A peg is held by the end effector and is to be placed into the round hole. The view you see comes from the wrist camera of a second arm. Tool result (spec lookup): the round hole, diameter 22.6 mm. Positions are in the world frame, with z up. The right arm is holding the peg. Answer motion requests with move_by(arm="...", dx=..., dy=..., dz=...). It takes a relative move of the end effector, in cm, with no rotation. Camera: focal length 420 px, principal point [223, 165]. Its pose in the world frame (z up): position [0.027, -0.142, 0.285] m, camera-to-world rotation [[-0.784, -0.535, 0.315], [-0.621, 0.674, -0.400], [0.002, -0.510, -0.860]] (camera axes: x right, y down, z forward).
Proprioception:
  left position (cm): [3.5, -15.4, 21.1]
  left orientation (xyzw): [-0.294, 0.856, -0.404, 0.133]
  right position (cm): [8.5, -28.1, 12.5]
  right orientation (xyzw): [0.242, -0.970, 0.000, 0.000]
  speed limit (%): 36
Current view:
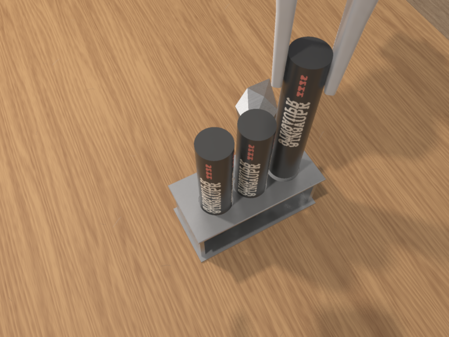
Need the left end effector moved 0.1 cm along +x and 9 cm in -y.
move_by(arm="left", dx=0.1, dy=-9.0, dz=0.0)

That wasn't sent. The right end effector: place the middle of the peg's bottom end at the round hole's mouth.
move_by(arm="right", dx=0.0, dy=0.0, dz=-0.3)
